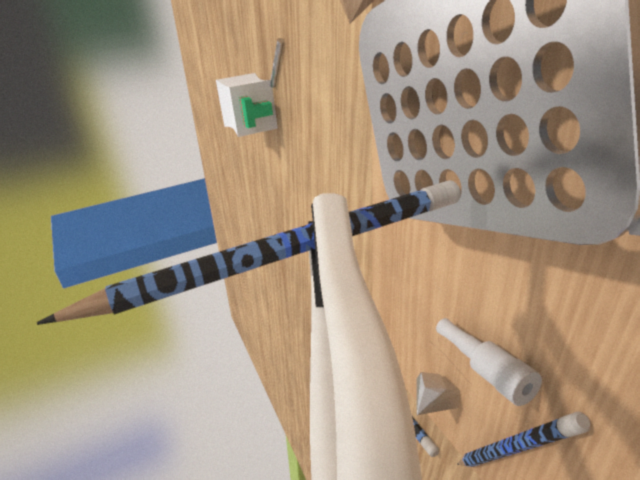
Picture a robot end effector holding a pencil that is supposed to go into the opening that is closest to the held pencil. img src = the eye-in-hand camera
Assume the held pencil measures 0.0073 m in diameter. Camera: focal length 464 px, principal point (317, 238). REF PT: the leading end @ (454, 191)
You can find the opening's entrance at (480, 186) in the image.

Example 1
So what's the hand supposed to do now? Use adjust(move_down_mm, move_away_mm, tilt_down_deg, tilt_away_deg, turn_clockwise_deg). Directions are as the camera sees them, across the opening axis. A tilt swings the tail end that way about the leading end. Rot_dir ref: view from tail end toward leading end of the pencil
adjust(1.2, -0.3, 0, 0, 0)
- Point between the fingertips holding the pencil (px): (325, 213)
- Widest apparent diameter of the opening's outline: 37 px
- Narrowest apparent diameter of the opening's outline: 25 px
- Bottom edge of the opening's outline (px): (486, 204)
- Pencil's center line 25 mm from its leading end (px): (386, 212)
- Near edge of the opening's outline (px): (493, 182)
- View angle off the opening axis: 50.0°
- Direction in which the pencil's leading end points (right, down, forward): [0.90, -0.29, 0.34]
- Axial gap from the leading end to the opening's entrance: 9.7 mm
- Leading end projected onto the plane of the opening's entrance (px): (479, 183)
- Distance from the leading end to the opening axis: 1.3 mm
